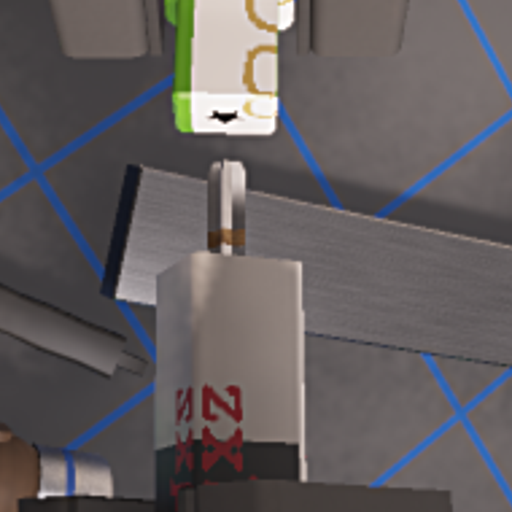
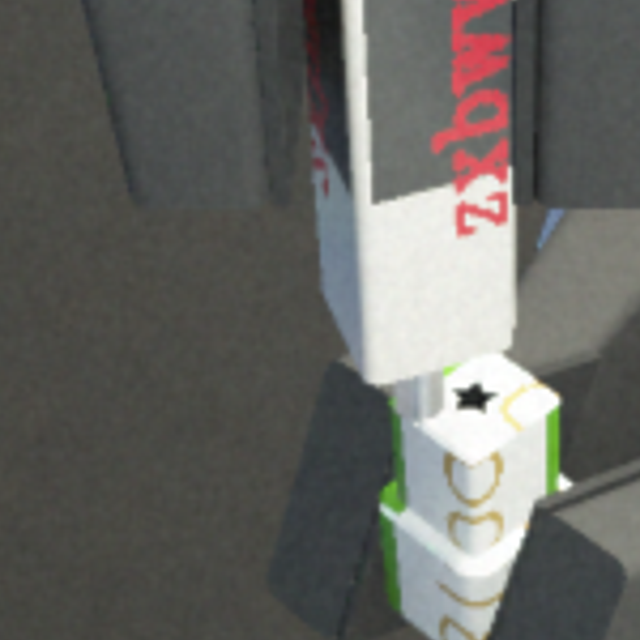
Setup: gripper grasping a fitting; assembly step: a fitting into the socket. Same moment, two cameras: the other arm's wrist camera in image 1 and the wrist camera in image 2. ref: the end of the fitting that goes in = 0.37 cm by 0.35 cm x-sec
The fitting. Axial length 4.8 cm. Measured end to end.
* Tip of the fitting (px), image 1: (227, 164)
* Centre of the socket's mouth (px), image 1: (224, 116)
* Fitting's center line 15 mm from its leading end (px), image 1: (228, 319)
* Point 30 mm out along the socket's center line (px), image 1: (214, 445)
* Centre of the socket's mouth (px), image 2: (473, 397)
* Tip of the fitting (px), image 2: (420, 413)
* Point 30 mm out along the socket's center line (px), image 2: (461, 83)
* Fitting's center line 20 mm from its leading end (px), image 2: (413, 213)
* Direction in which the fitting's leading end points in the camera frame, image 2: [0.00, 0.72, 0.70]
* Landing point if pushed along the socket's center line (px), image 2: (422, 438)
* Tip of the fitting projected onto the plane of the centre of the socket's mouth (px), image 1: (228, 137)
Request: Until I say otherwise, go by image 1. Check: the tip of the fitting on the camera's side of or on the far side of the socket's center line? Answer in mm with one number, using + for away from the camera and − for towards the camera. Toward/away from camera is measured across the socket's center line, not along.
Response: 5.6
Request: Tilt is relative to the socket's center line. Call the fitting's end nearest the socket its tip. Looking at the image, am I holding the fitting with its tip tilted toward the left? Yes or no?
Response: Yes
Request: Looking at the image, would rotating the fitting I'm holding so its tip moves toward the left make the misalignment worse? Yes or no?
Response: Yes
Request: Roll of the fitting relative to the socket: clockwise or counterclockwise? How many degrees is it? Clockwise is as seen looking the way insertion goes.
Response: 23 degrees clockwise
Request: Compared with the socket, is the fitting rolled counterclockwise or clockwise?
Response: Clockwise
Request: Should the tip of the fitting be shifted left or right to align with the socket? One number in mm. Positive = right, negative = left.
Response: -0.4
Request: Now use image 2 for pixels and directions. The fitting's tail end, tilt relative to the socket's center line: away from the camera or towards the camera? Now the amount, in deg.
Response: 1 degree towards
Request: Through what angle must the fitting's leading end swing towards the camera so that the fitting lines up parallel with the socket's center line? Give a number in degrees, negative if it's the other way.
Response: 1
